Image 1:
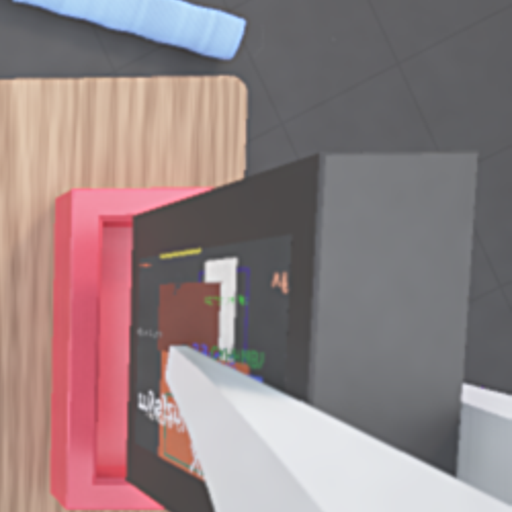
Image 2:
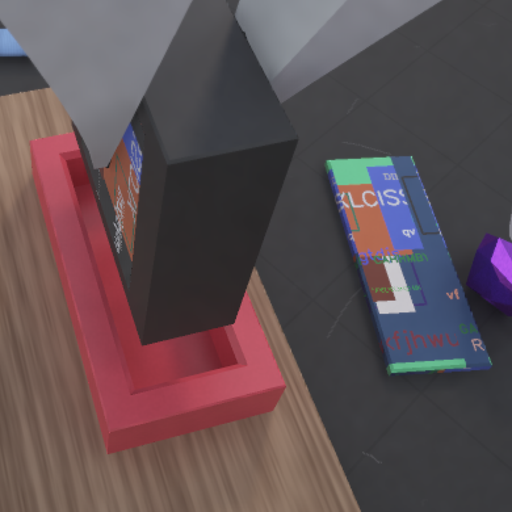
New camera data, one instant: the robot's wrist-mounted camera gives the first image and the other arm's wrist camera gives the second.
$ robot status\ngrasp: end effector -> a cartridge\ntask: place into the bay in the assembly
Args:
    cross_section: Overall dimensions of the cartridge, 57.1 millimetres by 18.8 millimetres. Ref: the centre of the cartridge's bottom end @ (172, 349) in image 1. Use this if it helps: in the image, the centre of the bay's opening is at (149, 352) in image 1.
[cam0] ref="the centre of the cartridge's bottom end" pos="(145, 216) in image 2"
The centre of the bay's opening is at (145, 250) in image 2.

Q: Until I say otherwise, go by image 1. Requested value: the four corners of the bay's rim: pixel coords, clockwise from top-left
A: (104, 220), (203, 220), (194, 480), (98, 479)

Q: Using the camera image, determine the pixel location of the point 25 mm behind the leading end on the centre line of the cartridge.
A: (238, 360)

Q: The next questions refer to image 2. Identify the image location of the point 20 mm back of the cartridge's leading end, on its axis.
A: (152, 159)

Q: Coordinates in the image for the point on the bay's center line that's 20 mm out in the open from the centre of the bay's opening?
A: (151, 199)

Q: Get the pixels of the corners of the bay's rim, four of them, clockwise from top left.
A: (65, 156), (153, 139), (239, 361), (135, 387)

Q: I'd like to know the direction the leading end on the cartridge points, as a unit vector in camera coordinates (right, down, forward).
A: [-0.02, 0.58, 0.82]

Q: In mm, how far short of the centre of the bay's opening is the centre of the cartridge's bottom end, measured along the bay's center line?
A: 11.5 mm

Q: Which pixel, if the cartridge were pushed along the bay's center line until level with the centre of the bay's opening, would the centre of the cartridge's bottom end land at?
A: (142, 245)

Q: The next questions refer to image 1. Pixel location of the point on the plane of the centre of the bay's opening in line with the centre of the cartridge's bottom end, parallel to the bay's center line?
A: (149, 346)

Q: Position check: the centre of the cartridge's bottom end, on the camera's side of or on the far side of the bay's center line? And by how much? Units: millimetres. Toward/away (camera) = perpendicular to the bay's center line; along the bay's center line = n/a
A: 0.4 mm to the camera's side

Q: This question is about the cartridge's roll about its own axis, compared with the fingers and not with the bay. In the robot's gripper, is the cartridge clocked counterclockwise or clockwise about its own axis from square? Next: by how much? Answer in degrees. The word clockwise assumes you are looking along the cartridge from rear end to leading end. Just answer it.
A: 0 deg

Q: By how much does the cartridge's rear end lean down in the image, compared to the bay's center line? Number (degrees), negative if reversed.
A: 0

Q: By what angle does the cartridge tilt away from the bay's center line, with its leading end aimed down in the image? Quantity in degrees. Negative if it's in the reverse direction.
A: 0

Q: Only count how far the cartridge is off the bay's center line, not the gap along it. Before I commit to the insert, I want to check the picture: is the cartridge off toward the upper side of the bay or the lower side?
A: It's off toward the upper side in the picture.

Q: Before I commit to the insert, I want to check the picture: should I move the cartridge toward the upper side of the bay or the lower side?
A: Move it toward the lower side in the picture.
